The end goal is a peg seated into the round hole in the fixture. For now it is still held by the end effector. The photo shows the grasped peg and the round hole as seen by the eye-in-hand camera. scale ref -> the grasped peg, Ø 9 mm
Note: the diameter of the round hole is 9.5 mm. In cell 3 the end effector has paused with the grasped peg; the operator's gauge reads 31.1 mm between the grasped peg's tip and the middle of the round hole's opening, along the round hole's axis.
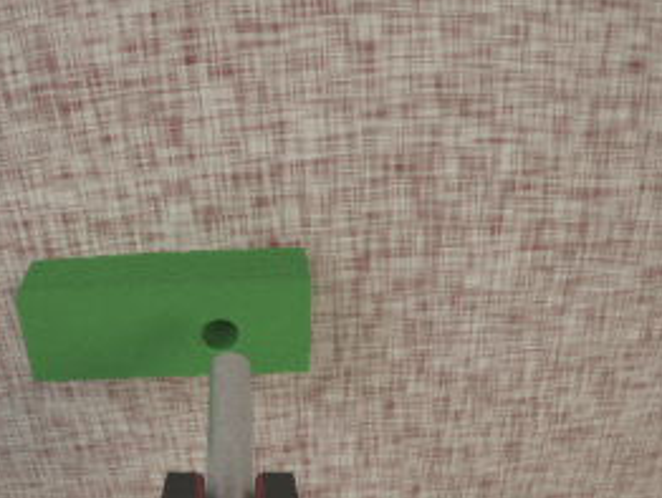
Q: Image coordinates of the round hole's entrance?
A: [220, 337]
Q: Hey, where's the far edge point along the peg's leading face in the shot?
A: [229, 386]
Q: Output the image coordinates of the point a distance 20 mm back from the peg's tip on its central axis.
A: [229, 428]
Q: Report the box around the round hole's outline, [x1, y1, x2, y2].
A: [202, 321, 238, 352]
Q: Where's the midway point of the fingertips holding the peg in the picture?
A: [229, 493]
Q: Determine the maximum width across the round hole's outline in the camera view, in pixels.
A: 36
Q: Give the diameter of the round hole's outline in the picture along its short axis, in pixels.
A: 30
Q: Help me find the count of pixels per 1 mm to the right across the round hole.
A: 3.8
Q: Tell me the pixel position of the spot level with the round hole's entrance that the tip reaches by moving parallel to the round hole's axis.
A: [229, 298]
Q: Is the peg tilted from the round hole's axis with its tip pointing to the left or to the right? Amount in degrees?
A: 0°
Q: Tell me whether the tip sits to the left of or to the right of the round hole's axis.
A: right
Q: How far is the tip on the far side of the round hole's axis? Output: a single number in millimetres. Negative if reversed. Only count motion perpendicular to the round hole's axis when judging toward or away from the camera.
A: -12
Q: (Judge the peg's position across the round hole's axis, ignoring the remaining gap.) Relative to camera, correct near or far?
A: Far
